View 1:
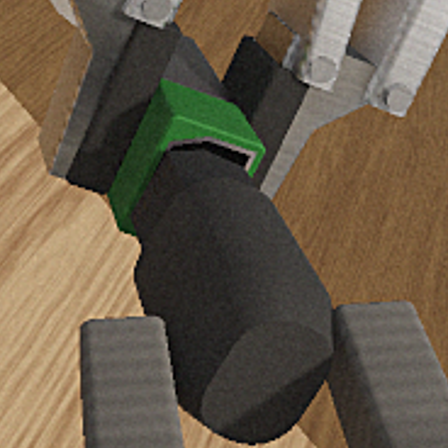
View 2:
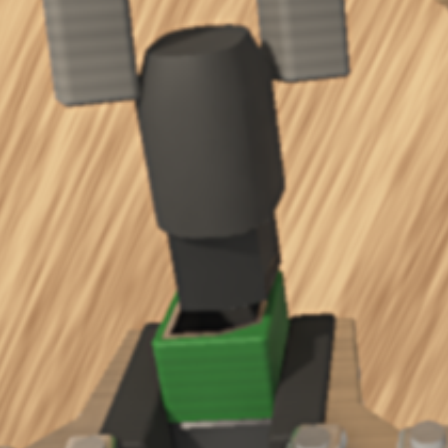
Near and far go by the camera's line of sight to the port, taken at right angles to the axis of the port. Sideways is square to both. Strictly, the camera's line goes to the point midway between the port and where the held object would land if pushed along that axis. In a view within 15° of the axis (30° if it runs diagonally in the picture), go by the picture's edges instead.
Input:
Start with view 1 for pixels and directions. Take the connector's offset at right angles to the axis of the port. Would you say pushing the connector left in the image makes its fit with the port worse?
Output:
Yes
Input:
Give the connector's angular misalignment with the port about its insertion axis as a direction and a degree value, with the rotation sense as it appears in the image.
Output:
clockwise 4.5 deg
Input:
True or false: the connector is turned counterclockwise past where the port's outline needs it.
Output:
False
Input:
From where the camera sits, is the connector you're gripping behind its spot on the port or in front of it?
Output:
In front
